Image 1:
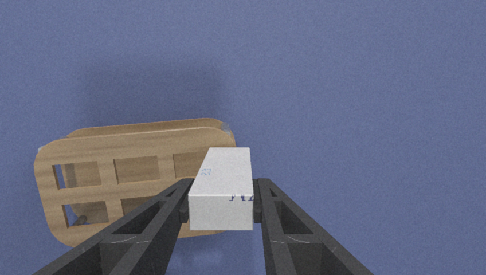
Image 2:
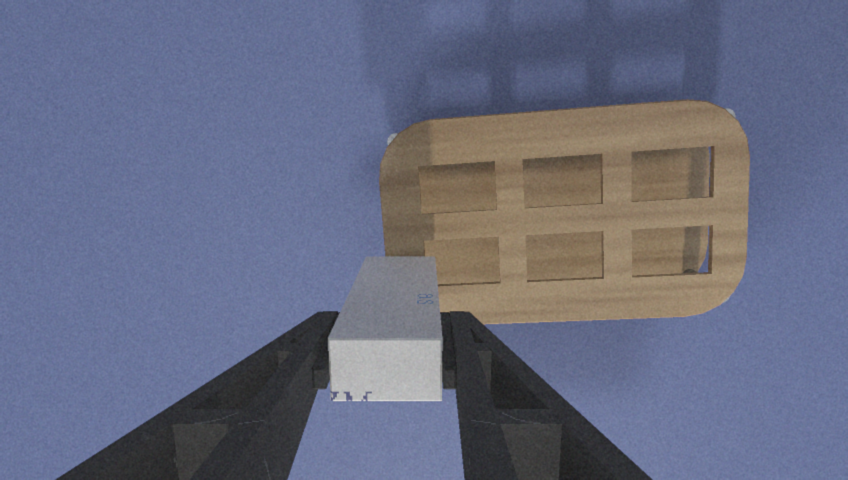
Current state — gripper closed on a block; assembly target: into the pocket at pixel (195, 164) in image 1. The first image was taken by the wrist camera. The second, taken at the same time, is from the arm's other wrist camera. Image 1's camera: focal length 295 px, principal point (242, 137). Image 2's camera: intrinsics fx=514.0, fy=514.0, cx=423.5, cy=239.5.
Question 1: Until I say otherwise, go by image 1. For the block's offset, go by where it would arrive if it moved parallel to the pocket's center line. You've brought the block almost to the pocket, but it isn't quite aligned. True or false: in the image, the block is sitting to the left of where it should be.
False

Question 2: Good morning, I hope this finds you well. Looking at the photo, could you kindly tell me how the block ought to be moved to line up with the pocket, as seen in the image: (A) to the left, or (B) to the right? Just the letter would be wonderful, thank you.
A

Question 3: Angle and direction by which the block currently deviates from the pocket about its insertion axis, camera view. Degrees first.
4° clockwise

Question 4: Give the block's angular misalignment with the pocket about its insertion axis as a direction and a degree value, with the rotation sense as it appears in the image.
clockwise 4 deg

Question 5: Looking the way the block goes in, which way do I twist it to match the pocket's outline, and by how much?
Counterclockwise, 4°

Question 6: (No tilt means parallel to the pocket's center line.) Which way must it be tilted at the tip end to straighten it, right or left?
left

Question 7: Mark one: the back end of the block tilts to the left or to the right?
left

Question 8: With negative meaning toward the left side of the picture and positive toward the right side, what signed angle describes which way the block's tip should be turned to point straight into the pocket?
-5°

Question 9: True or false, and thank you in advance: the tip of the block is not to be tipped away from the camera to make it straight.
True

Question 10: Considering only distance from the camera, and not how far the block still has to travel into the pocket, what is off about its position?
It is too close to the camera

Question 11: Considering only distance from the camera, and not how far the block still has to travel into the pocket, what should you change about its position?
Move it farther from the camera
